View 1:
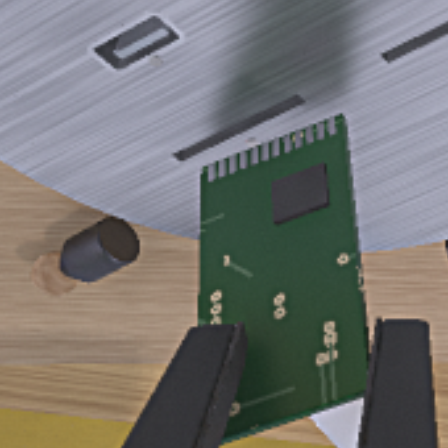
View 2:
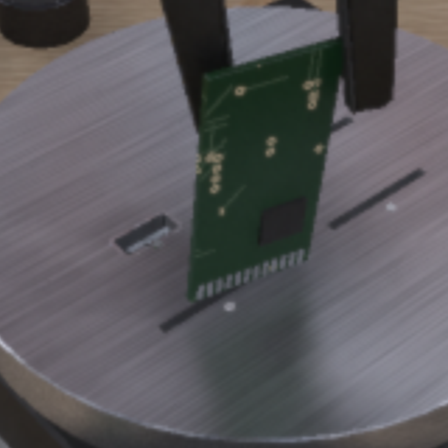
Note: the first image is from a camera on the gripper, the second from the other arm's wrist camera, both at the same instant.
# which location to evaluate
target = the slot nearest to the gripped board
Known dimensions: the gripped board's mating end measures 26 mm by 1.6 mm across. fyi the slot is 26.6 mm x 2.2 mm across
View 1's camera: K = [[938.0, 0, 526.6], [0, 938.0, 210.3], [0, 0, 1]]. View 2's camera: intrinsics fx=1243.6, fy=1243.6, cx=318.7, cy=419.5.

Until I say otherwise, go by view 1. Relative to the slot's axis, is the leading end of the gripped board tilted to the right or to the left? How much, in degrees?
left, 6°
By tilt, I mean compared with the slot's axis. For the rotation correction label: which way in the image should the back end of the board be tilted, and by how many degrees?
Left, 6°
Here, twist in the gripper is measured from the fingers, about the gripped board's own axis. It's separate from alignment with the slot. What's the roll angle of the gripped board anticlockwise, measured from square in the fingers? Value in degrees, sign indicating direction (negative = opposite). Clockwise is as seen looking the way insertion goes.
+19
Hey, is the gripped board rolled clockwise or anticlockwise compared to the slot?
clockwise
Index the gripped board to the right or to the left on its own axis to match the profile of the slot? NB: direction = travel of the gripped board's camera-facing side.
left
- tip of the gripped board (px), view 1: [273, 142]
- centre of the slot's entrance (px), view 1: [237, 129]
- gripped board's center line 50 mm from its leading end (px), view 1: [284, 419]
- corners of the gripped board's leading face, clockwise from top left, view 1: [201, 166], [341, 112], [346, 118], [206, 171]
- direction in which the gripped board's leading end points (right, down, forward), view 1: [-0.19, -0.78, 0.59]
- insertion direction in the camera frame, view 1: [-0.09, -0.78, 0.62]
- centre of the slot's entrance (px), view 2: [216, 296]
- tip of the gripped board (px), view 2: [248, 279]
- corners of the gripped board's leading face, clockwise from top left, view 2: [186, 298], [303, 255], [307, 260], [190, 303]
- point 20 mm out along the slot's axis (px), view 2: [213, 218]
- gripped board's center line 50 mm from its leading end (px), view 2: [277, 58]
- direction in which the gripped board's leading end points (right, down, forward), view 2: [-0.14, 0.61, 0.78]
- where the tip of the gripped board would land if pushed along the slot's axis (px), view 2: [248, 291]
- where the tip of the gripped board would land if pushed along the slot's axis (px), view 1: [274, 127]
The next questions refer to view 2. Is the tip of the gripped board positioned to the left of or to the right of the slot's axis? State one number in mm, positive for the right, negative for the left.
+6
